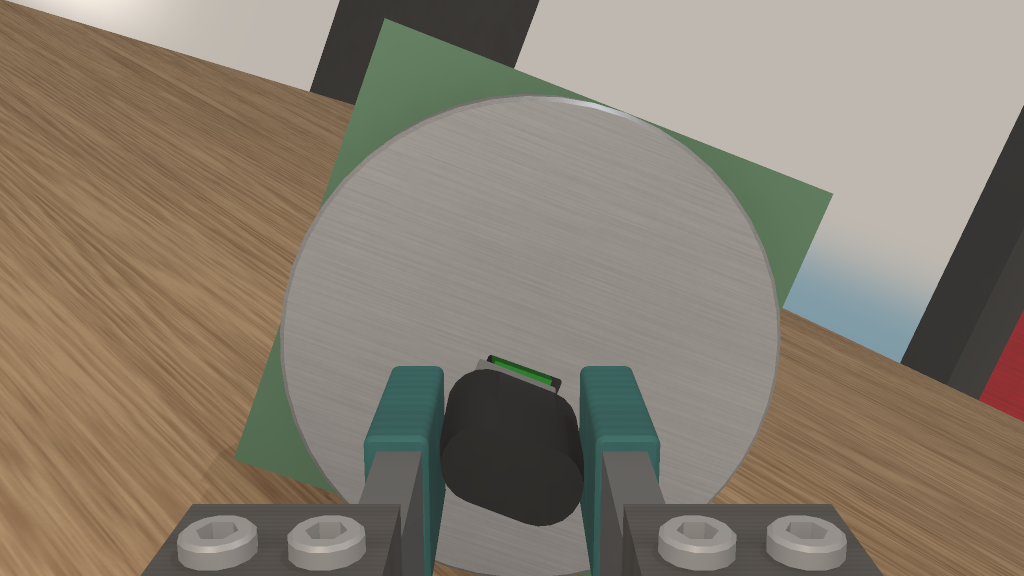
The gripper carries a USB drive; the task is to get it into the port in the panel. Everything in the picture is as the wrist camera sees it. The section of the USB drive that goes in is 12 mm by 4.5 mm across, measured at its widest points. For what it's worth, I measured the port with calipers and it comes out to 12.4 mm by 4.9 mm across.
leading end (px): (512, 386)
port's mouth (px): (520, 381)
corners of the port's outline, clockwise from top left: (489, 353), (562, 380), (551, 408), (478, 382)
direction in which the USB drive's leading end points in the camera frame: [0.00, -0.22, 0.97]
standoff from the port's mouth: 10.8 mm
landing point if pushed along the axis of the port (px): (509, 364)

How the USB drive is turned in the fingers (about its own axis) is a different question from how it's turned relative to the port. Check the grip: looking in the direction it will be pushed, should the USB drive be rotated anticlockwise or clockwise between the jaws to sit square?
It should be rotated anticlockwise between the jaws.

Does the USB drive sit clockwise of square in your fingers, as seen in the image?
Yes

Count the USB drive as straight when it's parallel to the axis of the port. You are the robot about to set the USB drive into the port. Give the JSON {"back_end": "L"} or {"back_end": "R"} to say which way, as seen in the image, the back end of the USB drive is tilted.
{"back_end": "L"}

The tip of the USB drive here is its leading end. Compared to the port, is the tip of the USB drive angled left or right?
Right.

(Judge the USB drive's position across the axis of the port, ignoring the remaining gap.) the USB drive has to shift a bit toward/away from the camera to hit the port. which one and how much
away, 3.0 mm

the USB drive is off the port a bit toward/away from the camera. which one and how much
toward, 3.0 mm

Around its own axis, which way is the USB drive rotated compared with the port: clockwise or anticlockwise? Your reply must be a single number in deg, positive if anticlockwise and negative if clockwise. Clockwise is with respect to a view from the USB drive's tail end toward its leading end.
-1

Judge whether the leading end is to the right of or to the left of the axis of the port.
left

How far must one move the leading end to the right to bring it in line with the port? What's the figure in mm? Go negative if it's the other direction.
1.4
